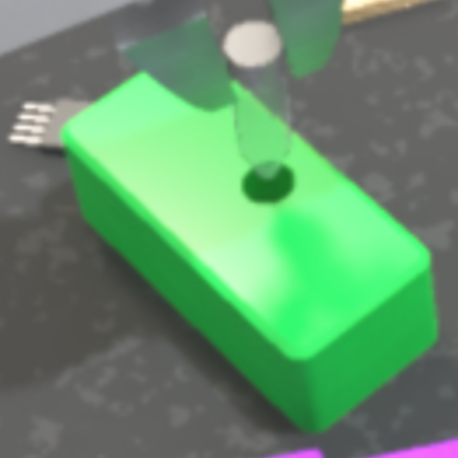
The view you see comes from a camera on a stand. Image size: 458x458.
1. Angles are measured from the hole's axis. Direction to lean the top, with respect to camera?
Away from the camera.
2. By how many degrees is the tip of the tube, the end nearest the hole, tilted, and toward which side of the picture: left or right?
2° to the left
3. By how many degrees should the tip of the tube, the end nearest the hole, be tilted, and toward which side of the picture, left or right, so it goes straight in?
2° to the right
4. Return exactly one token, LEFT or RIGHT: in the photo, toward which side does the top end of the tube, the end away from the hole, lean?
RIGHT
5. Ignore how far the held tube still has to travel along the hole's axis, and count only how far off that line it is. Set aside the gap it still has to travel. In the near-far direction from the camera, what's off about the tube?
It's too near the camera.
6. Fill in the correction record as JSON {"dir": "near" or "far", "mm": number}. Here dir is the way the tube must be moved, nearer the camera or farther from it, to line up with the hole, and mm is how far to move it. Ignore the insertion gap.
{"dir": "far", "mm": 4.0}
